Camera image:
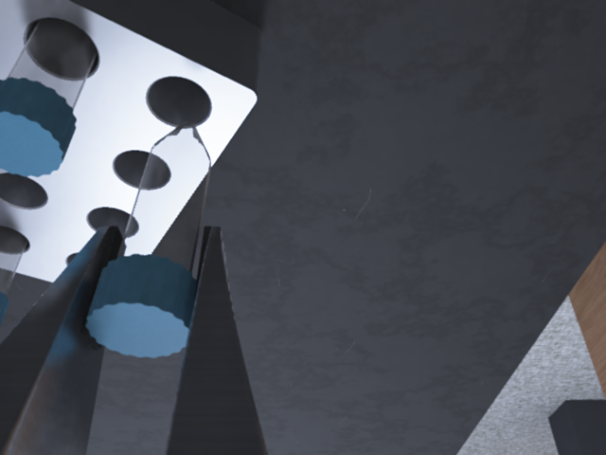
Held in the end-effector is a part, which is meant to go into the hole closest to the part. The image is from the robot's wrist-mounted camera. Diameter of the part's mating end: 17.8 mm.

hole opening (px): [179, 103]
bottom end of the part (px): [188, 127]
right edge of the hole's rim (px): [209, 111]
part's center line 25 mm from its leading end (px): [175, 181]
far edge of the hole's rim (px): [174, 126]
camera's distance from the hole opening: 18.2 cm
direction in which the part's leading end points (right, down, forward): [0.00, -0.73, 0.68]
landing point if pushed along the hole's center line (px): [193, 102]
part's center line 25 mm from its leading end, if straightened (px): [177, 186]
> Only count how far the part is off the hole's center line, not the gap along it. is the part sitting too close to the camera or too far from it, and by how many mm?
too close to the camera, 2 mm
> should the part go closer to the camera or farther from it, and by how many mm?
farther from the camera, 2 mm
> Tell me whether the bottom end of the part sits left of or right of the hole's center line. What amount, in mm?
right, 4 mm
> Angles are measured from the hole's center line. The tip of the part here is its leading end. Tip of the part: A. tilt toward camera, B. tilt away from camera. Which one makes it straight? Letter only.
A
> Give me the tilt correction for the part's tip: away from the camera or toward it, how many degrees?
Toward the camera, 4°
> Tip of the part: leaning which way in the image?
Right
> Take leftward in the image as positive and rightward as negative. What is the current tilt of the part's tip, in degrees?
-2°
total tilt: 5°
